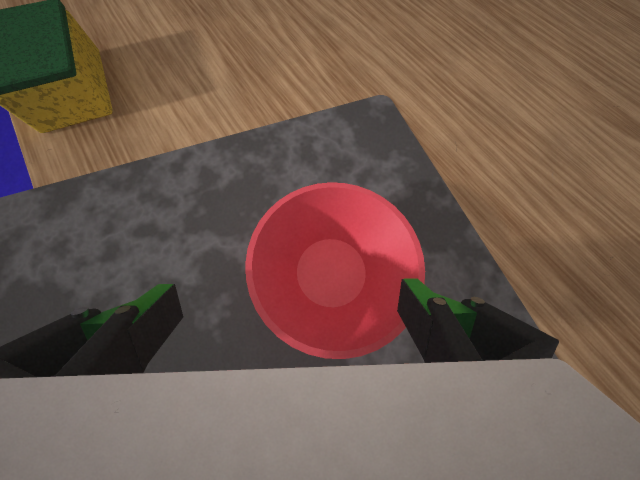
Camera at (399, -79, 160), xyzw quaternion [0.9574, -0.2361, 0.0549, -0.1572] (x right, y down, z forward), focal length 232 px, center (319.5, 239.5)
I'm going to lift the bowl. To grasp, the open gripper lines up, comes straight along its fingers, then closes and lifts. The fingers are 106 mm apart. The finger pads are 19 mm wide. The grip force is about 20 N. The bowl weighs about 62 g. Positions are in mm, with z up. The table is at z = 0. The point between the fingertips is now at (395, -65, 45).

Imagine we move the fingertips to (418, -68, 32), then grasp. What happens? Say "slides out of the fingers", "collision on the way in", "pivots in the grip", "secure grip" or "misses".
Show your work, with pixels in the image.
Open fingertips: (236, 287) and (428, 283)
Their height above the table: 32 mm
Way in: clear.
The fingers overlap it by 14 mm from their tips.
Width at the pads: 94 mm
Once gripped, the pads press on it about 15° from head-on.
Weight: about 62 g
Center of mass: (332, 267)
The pads can hold that.
Answer: secure grip

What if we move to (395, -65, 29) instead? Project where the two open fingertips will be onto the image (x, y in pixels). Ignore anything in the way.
(196, 302) and (389, 297)

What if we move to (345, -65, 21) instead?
(110, 349) and (309, 342)

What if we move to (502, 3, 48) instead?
(313, 118) and (478, 119)

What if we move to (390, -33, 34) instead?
(164, 255) and (354, 251)

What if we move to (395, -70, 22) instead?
(204, 311) and (389, 306)

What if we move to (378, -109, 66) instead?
(133, 446) and (454, 430)

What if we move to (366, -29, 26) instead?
(128, 271) and (313, 267)
